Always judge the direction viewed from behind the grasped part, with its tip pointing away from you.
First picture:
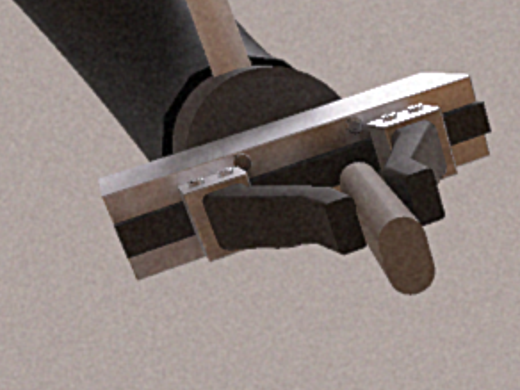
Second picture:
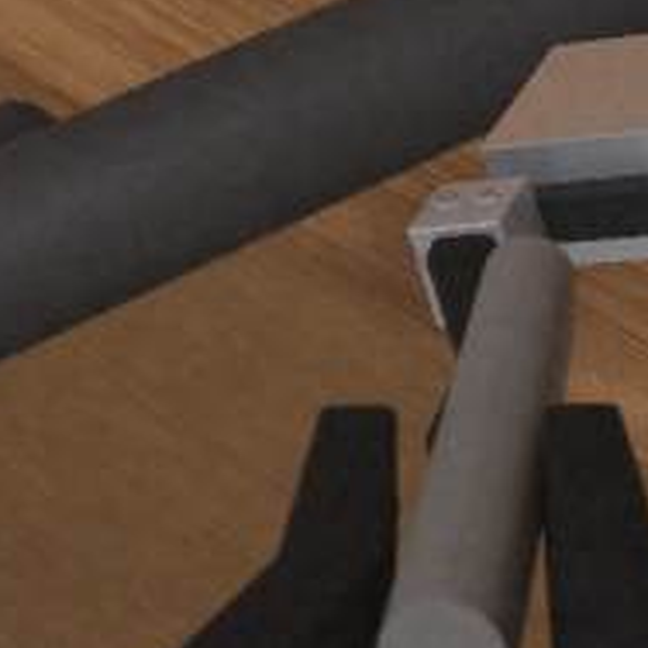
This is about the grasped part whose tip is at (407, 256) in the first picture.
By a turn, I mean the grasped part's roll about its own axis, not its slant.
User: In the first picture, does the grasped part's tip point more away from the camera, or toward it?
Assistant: toward
